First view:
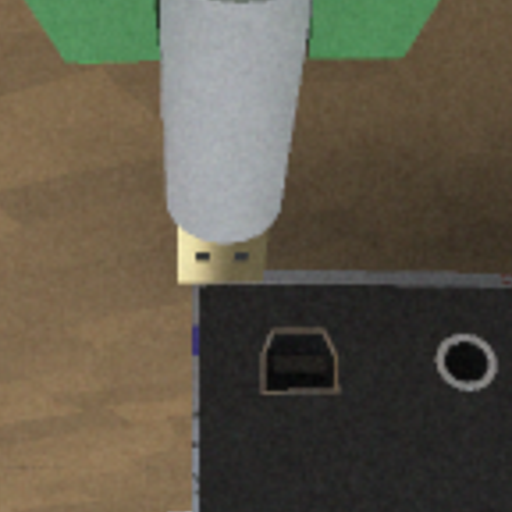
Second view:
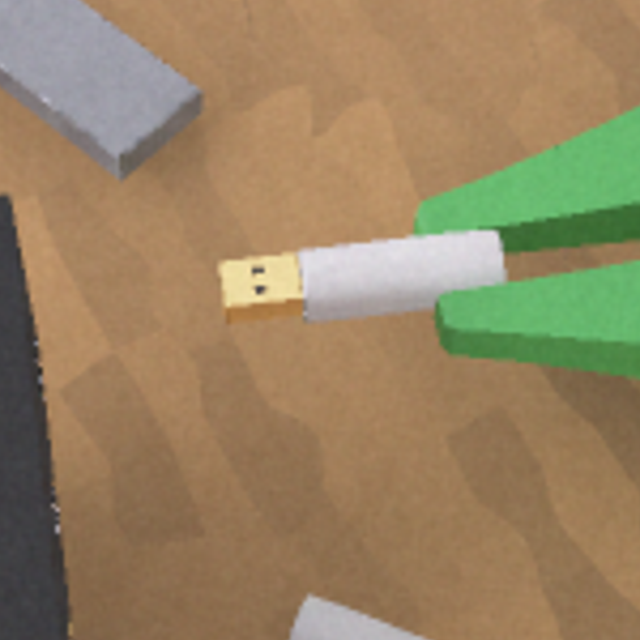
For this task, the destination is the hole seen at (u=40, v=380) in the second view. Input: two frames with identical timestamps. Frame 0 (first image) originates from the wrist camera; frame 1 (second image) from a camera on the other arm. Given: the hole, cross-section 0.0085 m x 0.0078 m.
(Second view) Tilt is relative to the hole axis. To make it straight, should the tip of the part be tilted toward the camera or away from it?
The tip should be tilted 3° toward the camera.

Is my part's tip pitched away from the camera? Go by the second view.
Yes.

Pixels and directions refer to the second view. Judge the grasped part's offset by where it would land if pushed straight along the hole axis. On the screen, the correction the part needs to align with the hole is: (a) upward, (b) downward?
(b) downward

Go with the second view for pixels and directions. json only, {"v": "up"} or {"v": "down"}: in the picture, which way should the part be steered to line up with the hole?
{"v": "down"}

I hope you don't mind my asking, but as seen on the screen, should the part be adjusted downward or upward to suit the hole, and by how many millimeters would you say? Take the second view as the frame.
Downward, 8.8 mm

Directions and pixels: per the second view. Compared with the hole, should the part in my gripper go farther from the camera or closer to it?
It should go closer to the camera.

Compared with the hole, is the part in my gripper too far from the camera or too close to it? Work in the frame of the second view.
It's too far from the camera.
